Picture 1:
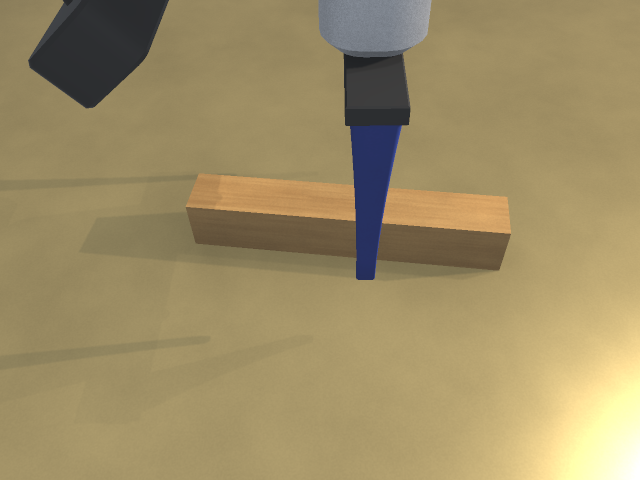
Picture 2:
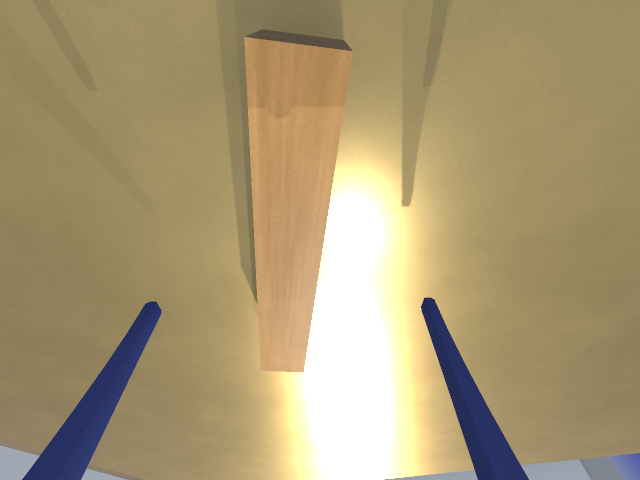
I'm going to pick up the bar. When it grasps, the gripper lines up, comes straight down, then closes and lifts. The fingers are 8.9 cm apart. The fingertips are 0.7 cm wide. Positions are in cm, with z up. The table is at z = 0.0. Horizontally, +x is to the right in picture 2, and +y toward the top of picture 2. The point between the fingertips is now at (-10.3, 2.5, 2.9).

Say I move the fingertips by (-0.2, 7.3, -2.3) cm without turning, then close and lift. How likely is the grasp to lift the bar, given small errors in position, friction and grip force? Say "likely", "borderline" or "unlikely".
borderline

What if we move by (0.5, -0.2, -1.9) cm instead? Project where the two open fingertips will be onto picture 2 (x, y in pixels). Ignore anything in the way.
(195, 269) and (420, 265)

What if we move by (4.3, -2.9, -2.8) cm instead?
(296, 296) and (481, 293)
